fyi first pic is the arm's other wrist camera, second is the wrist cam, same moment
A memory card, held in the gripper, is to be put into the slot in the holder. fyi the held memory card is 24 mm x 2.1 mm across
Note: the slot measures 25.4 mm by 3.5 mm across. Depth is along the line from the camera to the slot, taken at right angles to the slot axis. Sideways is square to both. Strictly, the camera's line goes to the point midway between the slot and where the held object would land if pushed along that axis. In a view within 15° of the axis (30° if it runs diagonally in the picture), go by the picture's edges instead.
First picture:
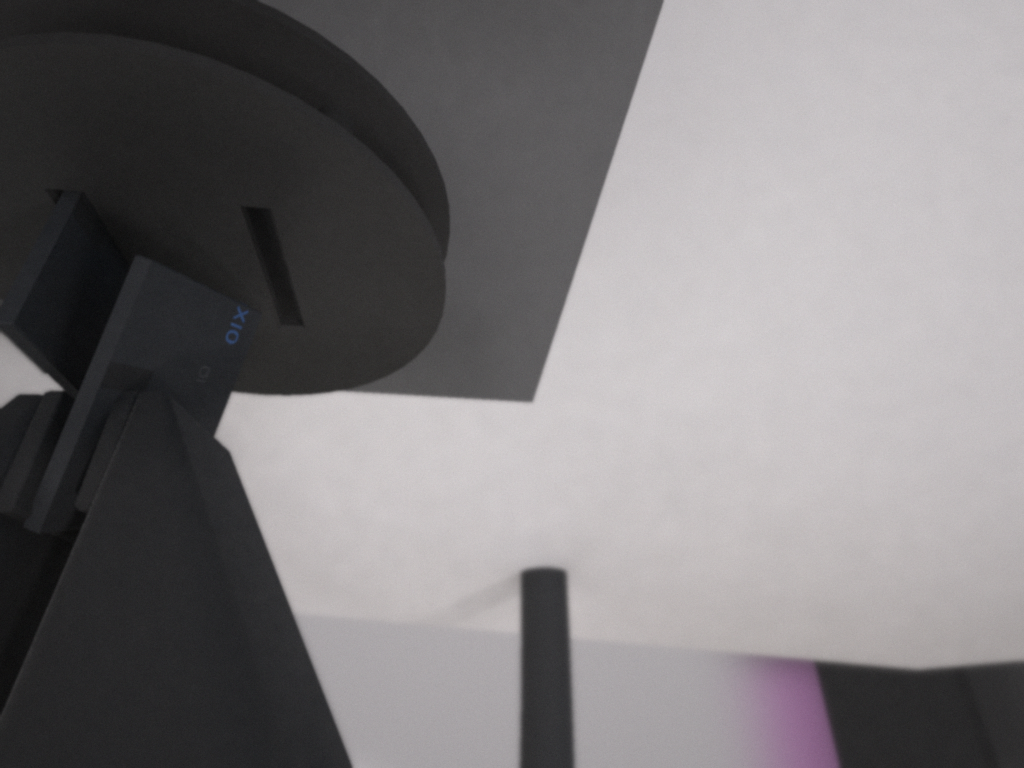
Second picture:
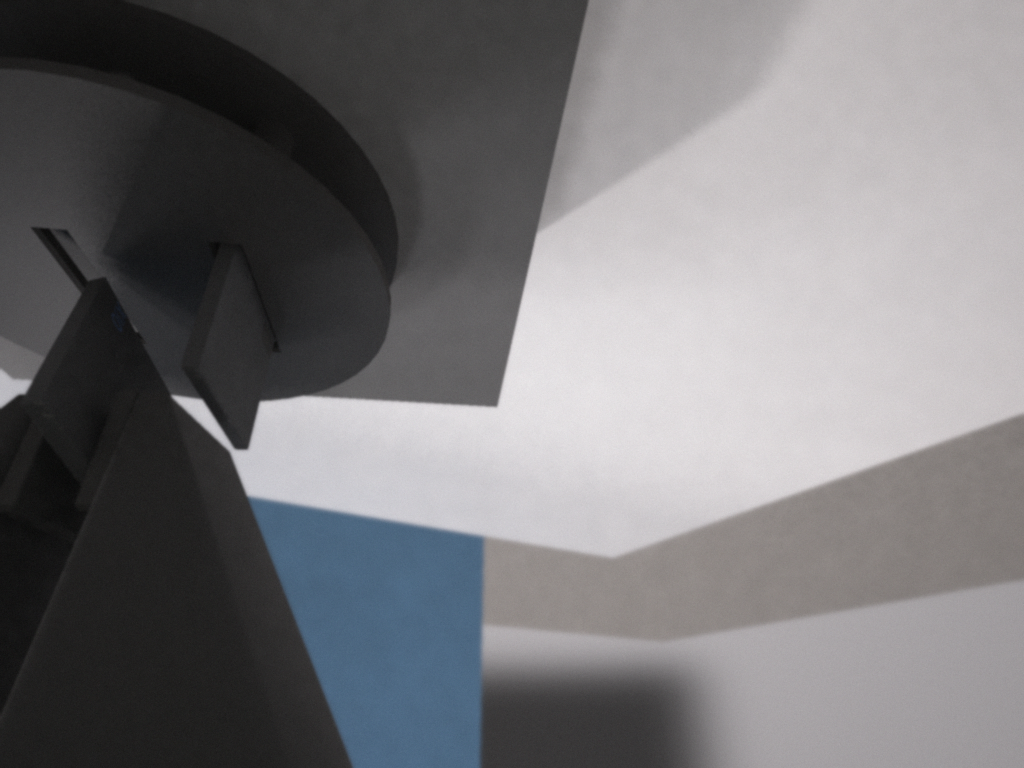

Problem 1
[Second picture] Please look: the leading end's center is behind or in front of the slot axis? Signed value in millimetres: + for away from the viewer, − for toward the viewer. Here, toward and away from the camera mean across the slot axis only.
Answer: 0.7
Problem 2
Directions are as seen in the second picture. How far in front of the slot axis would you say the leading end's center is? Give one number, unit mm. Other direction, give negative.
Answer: -0.7
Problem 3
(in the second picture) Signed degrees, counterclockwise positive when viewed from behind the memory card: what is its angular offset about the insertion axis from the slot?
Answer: +9
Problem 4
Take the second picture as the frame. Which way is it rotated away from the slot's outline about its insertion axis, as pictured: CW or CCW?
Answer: CCW
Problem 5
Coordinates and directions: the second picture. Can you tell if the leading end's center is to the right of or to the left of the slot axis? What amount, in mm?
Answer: right, 7.7 mm
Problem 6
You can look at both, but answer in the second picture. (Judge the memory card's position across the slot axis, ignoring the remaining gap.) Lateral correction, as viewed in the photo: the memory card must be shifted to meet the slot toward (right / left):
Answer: Left
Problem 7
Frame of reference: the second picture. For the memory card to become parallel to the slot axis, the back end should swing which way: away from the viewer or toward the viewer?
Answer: away
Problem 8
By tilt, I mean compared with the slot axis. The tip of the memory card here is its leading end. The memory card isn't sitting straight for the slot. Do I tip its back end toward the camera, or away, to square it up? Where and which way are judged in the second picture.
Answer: Away
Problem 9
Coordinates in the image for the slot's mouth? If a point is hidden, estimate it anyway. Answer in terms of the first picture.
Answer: (274, 276)
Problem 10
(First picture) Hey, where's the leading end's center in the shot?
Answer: (209, 287)
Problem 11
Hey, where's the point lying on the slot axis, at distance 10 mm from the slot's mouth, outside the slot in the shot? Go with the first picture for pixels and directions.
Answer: (260, 332)
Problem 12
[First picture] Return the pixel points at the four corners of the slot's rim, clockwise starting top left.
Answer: (239, 209), (267, 211), (302, 329), (280, 327)
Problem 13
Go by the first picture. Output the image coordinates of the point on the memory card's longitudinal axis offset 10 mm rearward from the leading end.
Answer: (180, 359)
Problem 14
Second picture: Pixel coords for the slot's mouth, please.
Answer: (96, 292)
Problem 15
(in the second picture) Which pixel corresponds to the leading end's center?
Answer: (138, 349)
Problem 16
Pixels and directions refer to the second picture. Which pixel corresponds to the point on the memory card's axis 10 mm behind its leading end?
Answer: (127, 383)
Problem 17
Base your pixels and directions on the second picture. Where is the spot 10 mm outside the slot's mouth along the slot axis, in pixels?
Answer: (71, 347)
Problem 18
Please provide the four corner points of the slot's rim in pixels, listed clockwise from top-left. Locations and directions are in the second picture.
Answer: (36, 230), (64, 232), (142, 341), (120, 340)
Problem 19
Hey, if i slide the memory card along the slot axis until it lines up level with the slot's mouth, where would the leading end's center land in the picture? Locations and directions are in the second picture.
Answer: (151, 314)
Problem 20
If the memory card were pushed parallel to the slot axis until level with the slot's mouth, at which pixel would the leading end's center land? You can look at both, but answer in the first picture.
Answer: (221, 250)
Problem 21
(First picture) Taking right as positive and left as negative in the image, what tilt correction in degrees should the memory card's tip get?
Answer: -5°
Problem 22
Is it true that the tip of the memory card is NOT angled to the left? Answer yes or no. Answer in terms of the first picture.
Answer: yes
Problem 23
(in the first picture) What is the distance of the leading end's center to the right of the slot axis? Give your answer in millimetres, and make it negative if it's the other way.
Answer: -7.5
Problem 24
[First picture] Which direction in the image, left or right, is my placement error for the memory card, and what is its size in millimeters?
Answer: Left, 7.5 mm
